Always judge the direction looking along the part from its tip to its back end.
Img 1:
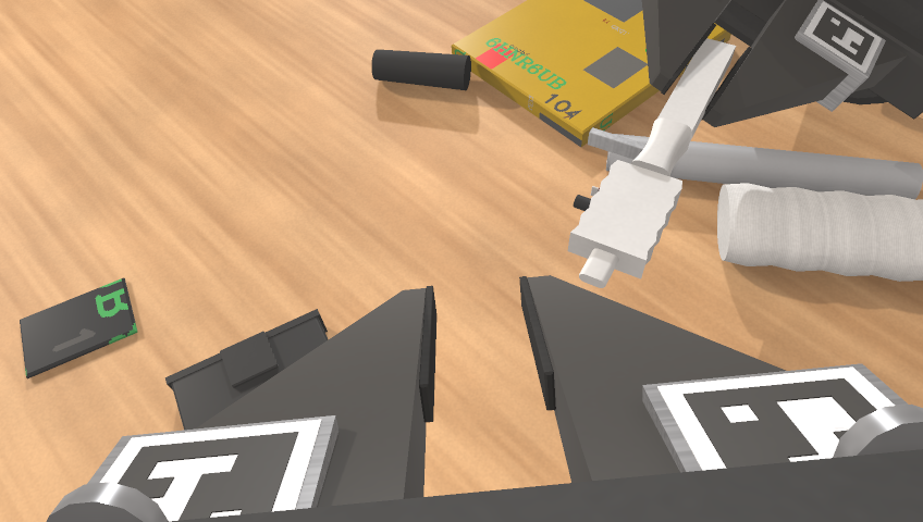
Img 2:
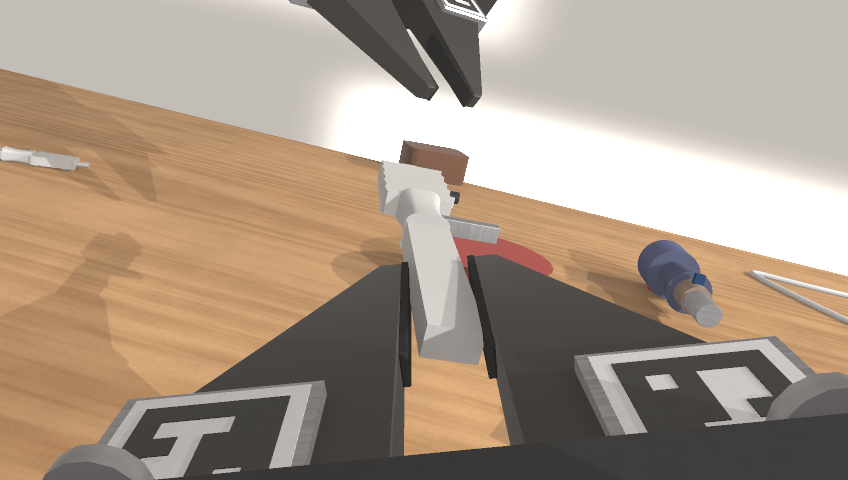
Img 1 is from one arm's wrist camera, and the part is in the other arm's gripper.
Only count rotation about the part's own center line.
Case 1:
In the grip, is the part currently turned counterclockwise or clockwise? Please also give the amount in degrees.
18° counterclockwise

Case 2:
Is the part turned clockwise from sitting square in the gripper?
No
